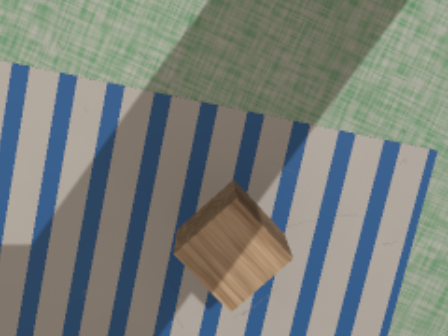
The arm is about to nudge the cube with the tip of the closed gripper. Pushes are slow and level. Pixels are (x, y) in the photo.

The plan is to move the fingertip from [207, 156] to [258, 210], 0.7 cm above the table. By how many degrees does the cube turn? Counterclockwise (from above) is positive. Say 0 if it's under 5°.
-42
